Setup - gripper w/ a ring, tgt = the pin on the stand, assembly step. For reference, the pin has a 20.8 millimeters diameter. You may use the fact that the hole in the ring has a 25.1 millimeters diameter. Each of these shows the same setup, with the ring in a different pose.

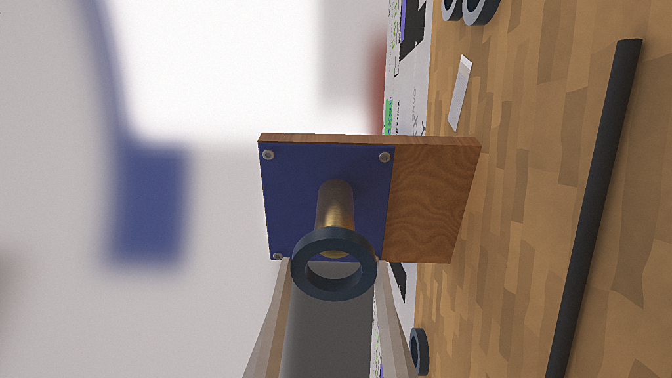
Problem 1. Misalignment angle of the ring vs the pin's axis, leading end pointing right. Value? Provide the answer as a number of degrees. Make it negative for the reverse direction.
0

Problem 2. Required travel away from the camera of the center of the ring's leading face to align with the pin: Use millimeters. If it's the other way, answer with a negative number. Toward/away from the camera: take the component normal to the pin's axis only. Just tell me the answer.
0.0

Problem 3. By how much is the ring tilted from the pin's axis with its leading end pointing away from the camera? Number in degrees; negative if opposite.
0

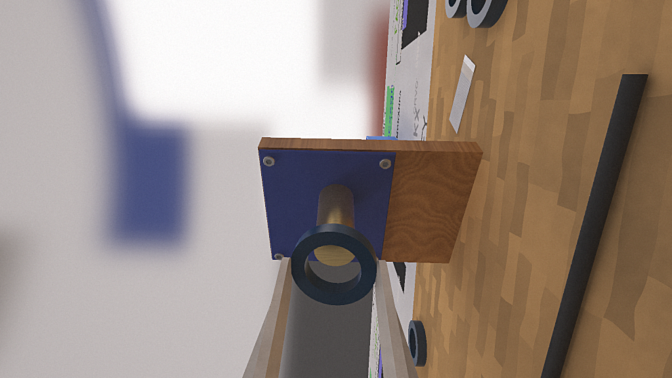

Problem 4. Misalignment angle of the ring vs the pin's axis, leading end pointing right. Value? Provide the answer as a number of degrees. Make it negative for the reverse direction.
7

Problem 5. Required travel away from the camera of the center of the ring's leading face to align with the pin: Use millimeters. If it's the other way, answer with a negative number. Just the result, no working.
5.6

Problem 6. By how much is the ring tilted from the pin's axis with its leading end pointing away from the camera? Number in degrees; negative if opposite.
14

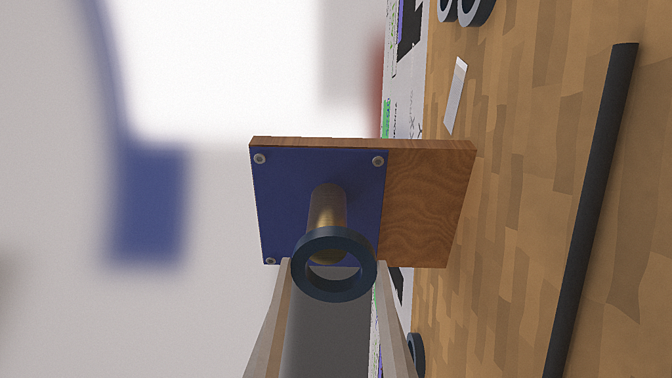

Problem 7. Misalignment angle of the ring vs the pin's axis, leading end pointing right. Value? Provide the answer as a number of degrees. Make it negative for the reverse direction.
2

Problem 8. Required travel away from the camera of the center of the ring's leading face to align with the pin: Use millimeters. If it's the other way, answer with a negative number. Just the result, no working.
0.3

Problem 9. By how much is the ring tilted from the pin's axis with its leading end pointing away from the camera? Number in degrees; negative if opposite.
3

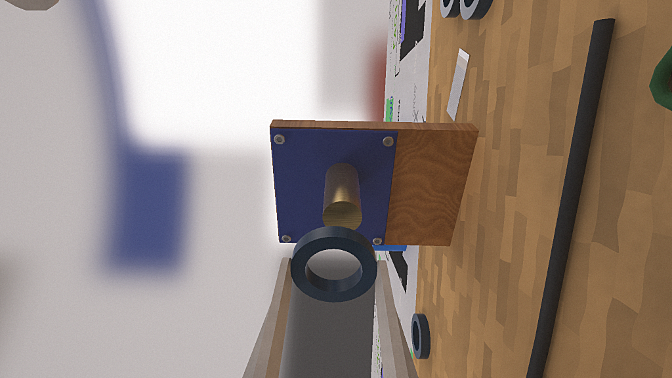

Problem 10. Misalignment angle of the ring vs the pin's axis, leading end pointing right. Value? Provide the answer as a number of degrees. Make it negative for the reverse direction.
0

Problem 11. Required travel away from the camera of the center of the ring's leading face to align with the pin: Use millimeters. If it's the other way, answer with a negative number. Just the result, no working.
-3.2

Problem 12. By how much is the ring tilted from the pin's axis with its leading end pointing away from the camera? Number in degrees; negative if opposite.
1

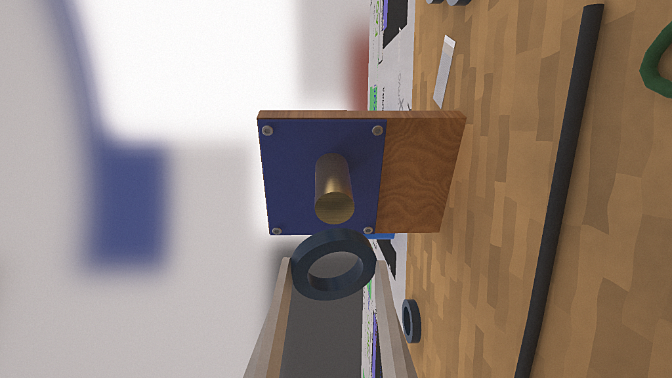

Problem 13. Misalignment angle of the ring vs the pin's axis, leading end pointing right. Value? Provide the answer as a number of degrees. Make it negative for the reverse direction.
-10

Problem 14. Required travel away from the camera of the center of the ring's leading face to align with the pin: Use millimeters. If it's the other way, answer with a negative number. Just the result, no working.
-6.4

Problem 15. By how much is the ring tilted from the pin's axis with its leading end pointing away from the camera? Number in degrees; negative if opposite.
-3

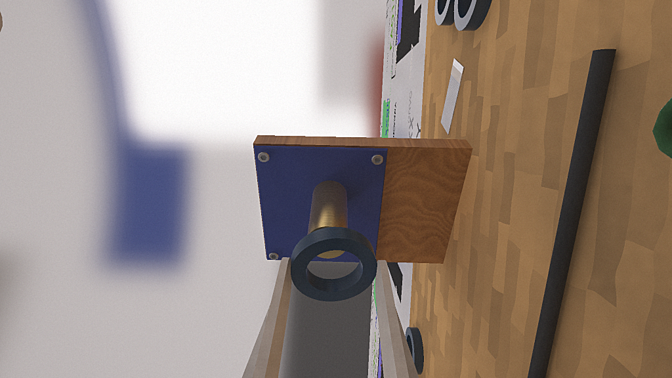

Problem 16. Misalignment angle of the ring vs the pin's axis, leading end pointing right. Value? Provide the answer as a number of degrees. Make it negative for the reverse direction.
-6

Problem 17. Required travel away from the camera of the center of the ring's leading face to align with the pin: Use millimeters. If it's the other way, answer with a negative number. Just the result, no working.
3.1

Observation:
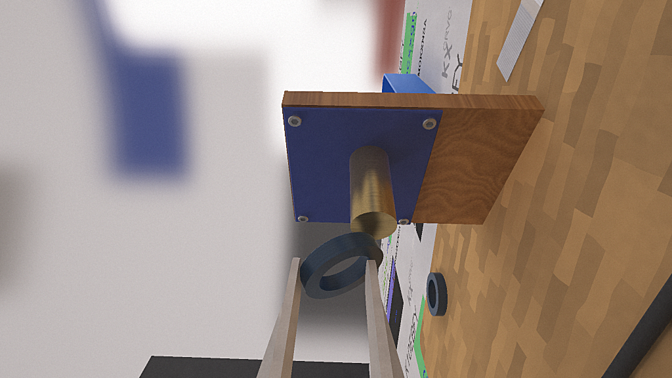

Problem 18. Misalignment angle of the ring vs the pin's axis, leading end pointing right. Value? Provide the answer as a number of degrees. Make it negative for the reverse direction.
-26

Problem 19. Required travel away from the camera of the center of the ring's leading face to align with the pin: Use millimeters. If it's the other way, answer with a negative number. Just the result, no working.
-10.7

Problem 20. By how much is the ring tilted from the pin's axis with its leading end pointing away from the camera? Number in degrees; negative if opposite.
-3

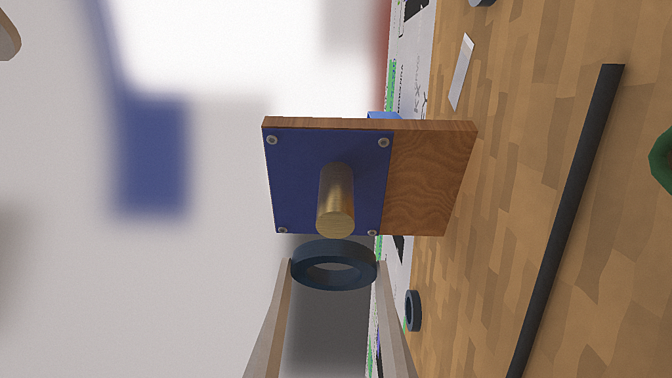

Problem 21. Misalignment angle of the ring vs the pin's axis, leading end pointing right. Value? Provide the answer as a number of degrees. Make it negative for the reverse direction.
0

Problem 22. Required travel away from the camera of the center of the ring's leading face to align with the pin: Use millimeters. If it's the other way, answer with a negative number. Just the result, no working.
6.7

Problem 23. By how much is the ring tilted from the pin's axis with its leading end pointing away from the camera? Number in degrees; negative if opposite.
-13
